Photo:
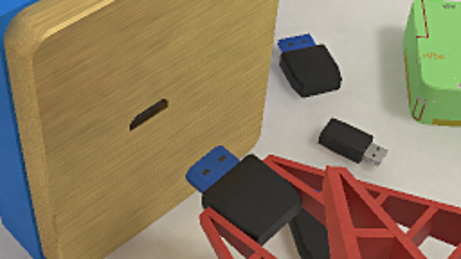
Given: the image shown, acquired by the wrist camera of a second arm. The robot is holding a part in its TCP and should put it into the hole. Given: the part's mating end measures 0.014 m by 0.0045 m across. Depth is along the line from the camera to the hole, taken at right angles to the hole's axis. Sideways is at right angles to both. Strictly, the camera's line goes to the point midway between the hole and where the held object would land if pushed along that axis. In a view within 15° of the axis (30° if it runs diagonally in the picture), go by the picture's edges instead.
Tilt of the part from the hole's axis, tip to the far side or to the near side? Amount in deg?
0.9° to the near side
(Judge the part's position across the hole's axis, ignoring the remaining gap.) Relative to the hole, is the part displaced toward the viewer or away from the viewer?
Away from the viewer
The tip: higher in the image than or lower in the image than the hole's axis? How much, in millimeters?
1 mm lower
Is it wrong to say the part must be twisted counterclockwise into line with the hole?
Yes
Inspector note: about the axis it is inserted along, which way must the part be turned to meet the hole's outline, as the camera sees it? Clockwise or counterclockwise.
clockwise
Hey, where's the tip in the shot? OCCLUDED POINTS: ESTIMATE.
[203, 160]
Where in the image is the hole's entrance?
[149, 113]
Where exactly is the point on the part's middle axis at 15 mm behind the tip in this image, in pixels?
[242, 193]
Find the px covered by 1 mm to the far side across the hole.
1.8
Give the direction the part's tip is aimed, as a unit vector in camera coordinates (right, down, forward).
[-0.71, -0.47, 0.52]
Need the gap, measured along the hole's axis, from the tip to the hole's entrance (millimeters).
19
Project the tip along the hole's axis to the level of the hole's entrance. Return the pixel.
[157, 122]
